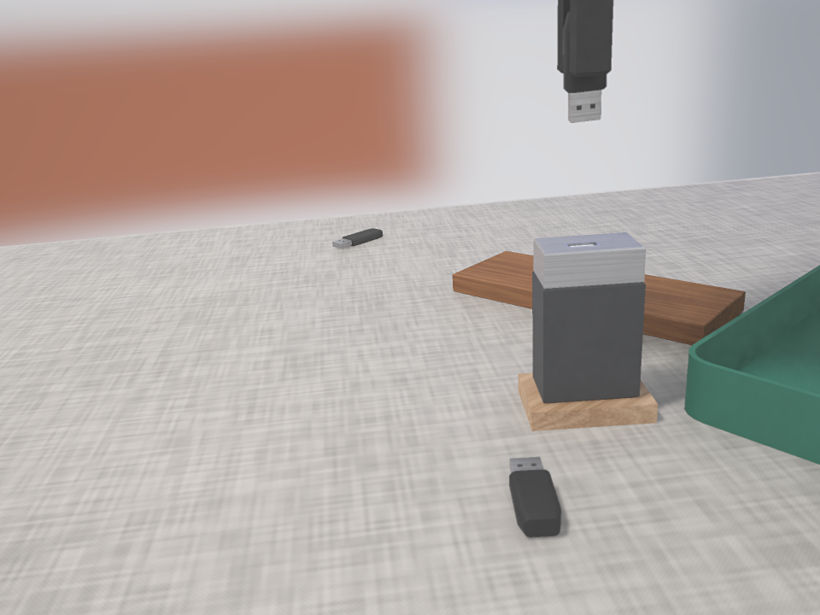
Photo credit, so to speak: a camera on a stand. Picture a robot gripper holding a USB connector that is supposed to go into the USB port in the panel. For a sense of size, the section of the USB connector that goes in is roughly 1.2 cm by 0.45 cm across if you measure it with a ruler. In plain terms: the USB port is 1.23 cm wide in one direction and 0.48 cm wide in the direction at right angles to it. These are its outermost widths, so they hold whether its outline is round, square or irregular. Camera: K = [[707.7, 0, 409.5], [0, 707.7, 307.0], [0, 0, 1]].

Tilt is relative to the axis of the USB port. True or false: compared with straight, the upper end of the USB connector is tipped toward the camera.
True

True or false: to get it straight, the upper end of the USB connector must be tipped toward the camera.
False

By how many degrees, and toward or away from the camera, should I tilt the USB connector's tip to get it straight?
9 degrees, toward the camera.
